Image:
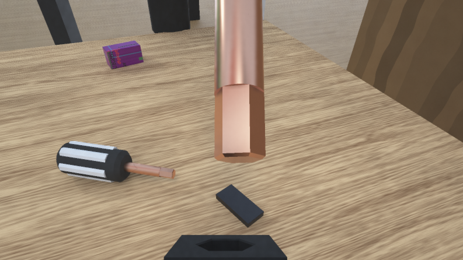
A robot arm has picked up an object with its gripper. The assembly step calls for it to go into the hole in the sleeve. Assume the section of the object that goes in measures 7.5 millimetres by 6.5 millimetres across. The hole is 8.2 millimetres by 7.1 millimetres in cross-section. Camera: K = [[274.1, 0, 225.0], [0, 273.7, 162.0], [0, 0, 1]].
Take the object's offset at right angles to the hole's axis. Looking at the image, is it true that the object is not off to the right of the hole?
No
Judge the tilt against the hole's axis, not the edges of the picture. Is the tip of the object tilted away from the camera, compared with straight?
No
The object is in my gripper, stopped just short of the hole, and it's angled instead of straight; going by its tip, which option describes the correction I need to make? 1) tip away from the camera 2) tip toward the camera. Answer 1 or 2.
1
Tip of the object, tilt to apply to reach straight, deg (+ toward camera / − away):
-5°
